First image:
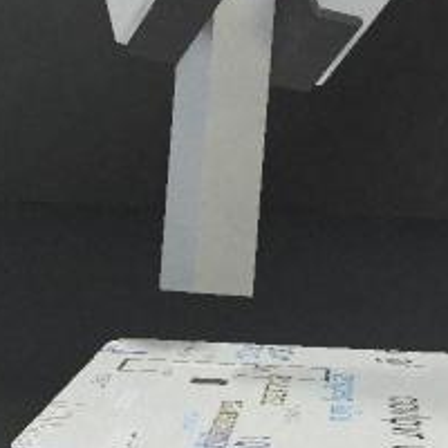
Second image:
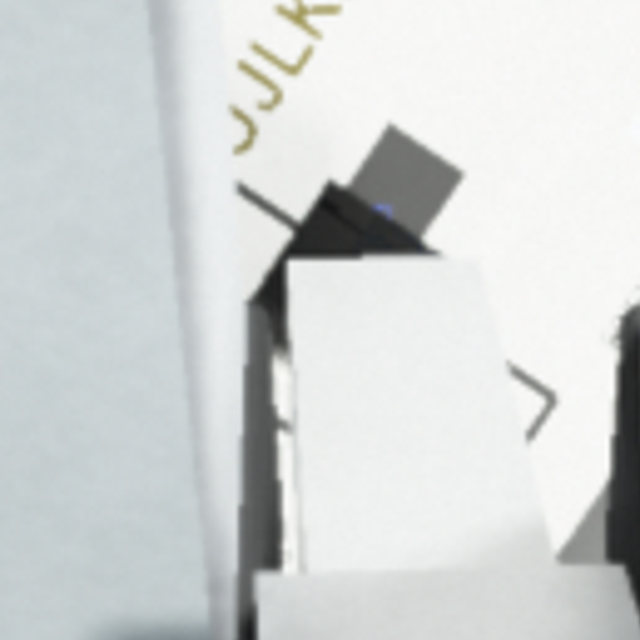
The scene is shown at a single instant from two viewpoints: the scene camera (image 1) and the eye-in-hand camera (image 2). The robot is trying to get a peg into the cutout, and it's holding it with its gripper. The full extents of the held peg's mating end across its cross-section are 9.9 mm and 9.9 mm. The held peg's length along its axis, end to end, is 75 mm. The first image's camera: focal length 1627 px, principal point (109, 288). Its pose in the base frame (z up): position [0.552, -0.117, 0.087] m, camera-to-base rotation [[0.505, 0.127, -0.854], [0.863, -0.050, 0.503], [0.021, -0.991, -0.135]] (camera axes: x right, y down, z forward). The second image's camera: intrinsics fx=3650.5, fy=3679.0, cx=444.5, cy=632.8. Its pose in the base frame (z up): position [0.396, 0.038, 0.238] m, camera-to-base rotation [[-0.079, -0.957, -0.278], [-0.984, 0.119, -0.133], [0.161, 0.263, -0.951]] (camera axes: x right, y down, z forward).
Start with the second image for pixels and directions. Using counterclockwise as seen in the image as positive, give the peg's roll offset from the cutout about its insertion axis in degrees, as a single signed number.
36

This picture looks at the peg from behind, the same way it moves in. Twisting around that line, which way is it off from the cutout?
Counterclockwise.

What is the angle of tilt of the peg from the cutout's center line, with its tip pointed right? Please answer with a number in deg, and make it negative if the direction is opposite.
6

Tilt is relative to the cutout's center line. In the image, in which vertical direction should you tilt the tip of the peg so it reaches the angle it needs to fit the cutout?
Down

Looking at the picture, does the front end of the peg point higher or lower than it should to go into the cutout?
higher
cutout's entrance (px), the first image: (203, 371)
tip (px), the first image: (205, 292)
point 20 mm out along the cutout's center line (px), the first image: (207, 235)
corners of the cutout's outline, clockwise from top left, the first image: (172, 363), (240, 366), (235, 379), (164, 376)
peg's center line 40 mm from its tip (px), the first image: (226, 17)
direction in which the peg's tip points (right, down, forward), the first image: [-0.08, 1.00, 0.01]
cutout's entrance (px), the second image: (354, 310)
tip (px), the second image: (384, 351)
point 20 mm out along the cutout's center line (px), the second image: (409, 383)
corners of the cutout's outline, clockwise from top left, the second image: (329, 180), (482, 282), (378, 437), (225, 337)
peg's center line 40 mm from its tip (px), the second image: (424, 624)
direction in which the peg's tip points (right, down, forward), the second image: [-0.06, -0.35, 0.93]
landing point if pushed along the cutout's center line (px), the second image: (354, 311)
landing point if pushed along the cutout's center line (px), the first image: (203, 371)

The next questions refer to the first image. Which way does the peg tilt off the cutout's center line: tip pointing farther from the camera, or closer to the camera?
closer
